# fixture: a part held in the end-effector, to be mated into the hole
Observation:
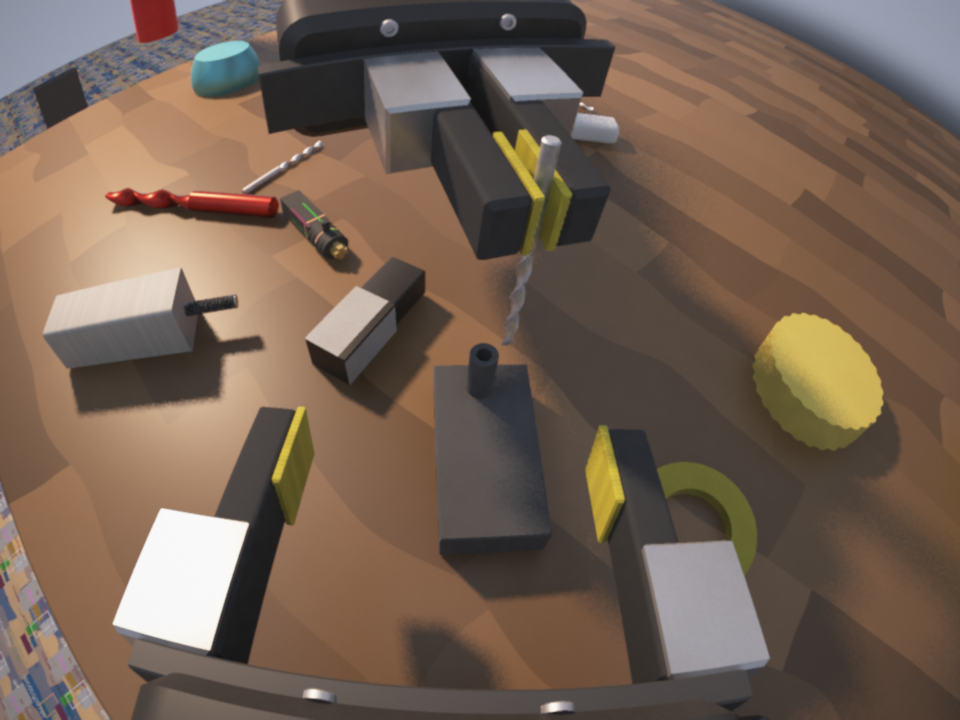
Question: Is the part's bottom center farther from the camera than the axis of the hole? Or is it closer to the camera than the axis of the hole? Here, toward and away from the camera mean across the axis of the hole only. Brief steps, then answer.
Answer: Bottom at [507, 342], hole at [484, 354]
Gap along the axis ≈ 17.0 mm
Pushed straight in, it lands at [500, 379]
Its miss has a component of 22.2 px closer to the camera
Scale that way ≈ 2.7 px/mm
Offset = 22.2 / 2.7 = 8.2 mm
Answer: closer
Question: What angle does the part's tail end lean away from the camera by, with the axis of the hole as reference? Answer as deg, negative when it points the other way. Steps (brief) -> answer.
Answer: If it were straight, the part would be seen about 40° from end-on
It's seen about 41° from end-on
Its tail end leans 41 - 40 = 1° farther from the camera, so its bottom points closer to the camera
Answer: +1
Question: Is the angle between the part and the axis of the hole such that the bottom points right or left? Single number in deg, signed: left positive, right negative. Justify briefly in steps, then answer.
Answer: Bottom at [507, 342]
50 mm back along its center line: [542, 182]
If it were straight, that would be at [535, 184]
The difference has a component of 6.6 px right
At about 5.0 px/mm, that's 6.6 / 5.0 = 1.3 mm
Its tail end leans asin(1.3 / 50) = 1° that way, so its bottom points left
Answer: +1
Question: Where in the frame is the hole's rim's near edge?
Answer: [483, 360]
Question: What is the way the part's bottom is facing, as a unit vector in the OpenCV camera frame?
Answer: [-0.12, 0.62, 0.77]
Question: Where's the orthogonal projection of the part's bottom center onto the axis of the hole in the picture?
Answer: [489, 316]
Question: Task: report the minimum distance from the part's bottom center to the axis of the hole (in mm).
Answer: 10.1
